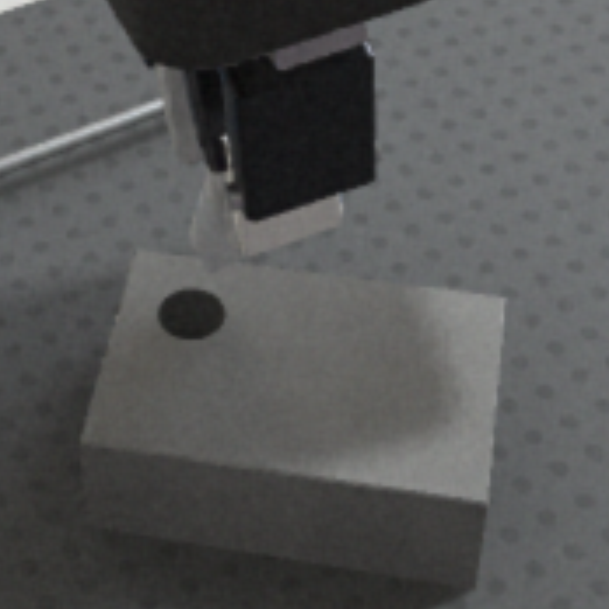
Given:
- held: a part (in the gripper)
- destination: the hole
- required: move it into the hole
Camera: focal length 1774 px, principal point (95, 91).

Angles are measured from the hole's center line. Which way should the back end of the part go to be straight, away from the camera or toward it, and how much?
Away from the camera, 12 degrees.

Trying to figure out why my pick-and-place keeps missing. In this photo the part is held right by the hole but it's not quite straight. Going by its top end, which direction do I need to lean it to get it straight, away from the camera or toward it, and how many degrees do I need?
Away from the camera, 12°

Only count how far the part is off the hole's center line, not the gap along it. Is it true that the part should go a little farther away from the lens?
No

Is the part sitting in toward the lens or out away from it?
out

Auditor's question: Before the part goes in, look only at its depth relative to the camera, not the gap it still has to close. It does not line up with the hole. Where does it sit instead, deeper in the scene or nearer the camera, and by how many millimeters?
Deeper in the scene, 6.7 mm

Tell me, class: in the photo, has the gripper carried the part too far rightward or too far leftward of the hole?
It has carried it too far rightward.

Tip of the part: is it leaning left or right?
Left.

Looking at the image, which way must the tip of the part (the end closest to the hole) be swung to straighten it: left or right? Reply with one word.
right
